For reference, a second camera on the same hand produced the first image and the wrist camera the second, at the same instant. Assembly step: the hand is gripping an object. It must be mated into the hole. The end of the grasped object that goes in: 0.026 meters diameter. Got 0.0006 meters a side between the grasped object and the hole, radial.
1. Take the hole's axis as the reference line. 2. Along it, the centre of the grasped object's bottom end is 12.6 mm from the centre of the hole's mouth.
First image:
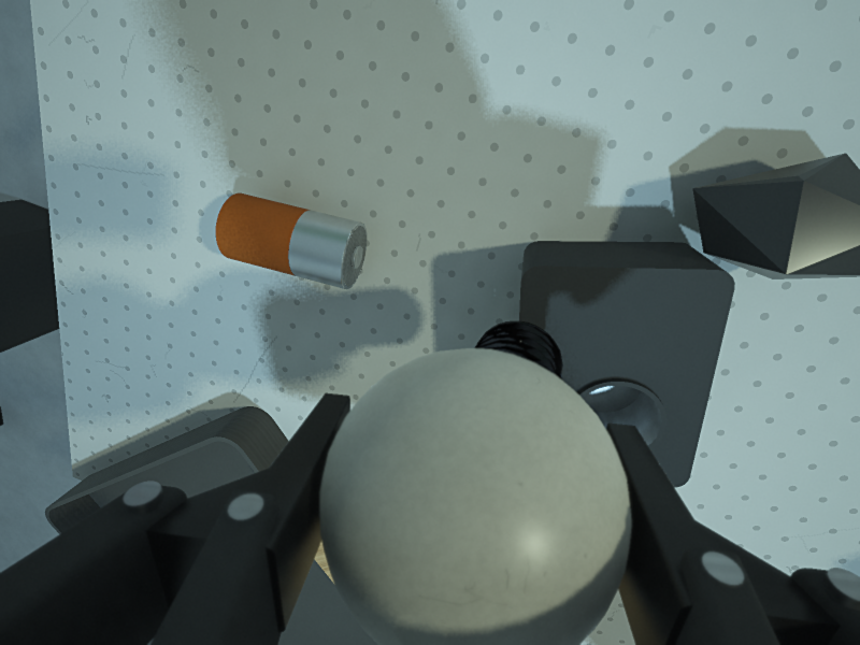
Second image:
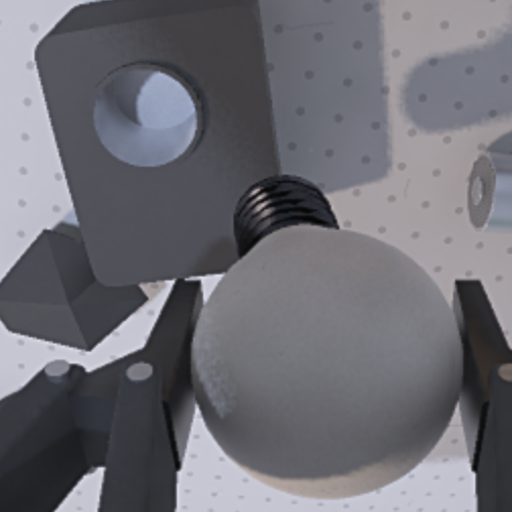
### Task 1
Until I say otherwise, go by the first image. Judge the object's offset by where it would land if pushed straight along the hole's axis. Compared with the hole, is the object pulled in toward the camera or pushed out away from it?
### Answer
Pulled in

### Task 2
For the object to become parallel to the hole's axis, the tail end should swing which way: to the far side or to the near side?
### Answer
Far side

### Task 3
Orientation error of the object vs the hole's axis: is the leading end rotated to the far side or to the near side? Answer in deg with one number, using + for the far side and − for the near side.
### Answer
2.7

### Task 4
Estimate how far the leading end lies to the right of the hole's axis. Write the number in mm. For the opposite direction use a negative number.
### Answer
-26.5

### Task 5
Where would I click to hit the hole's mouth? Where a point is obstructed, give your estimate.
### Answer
(615, 421)

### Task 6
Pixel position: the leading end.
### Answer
(517, 359)

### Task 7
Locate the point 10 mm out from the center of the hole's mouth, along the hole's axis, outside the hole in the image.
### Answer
(621, 440)

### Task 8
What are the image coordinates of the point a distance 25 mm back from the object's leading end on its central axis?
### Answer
(502, 402)

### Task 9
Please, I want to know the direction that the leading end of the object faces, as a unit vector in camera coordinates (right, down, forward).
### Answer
[0.32, -0.35, 0.88]

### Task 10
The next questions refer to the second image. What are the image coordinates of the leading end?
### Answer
(281, 217)

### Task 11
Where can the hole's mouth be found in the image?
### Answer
(144, 119)

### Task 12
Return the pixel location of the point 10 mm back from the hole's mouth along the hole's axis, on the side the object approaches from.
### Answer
(139, 134)

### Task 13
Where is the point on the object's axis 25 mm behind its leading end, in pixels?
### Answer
(298, 271)

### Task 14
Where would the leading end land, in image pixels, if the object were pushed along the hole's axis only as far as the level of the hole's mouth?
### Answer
(279, 194)

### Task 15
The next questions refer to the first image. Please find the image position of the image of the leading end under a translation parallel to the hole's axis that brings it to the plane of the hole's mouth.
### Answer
(519, 341)
